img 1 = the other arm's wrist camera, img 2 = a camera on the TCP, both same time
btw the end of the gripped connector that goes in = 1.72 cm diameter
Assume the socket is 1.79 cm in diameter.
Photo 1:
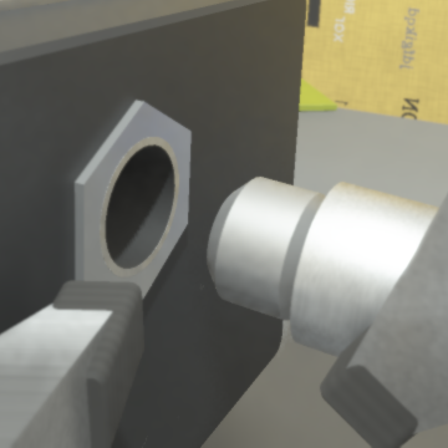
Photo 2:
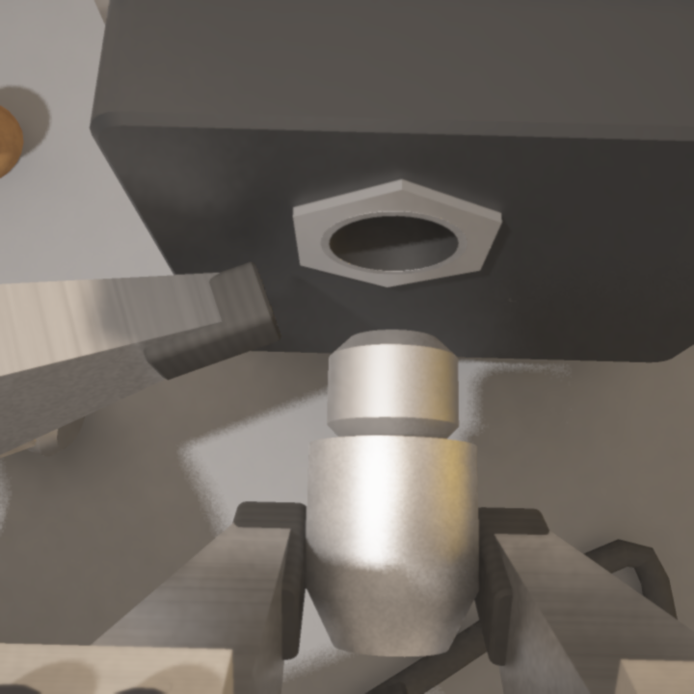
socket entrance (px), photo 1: [142, 206]
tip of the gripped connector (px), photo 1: [228, 233]
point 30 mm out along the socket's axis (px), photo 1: [340, 254]
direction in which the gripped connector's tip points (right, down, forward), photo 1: [-0.92, -0.22, 0.33]
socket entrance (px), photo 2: [393, 245]
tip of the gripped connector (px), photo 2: [393, 341]
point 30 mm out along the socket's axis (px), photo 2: [390, 462]
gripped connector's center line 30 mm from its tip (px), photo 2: [391, 574]
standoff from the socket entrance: 14 mm
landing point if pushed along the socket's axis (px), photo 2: [394, 248]
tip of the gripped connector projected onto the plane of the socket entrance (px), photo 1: [142, 212]
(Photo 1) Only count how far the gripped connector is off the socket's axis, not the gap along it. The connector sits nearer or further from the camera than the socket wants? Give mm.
Further, 1 mm.
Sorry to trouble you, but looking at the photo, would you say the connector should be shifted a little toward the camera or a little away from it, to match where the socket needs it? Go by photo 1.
toward
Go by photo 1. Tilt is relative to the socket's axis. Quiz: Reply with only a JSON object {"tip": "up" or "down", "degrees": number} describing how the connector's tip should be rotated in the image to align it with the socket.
{"tip": "down", "degrees": 3}
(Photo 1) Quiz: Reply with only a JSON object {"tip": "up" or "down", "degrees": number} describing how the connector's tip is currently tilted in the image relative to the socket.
{"tip": "up", "degrees": 3}
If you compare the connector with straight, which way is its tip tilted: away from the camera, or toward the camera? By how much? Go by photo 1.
Toward the camera, 2 degrees
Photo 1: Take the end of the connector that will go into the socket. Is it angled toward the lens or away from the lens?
Toward the lens
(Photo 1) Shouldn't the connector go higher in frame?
Yes
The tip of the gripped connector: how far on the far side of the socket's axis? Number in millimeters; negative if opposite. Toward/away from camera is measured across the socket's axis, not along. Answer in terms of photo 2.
+1
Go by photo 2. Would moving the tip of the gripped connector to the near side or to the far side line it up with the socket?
near side
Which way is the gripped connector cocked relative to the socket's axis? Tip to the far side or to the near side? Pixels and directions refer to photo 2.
near side
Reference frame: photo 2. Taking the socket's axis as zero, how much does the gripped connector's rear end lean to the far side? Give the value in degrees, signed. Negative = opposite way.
+3
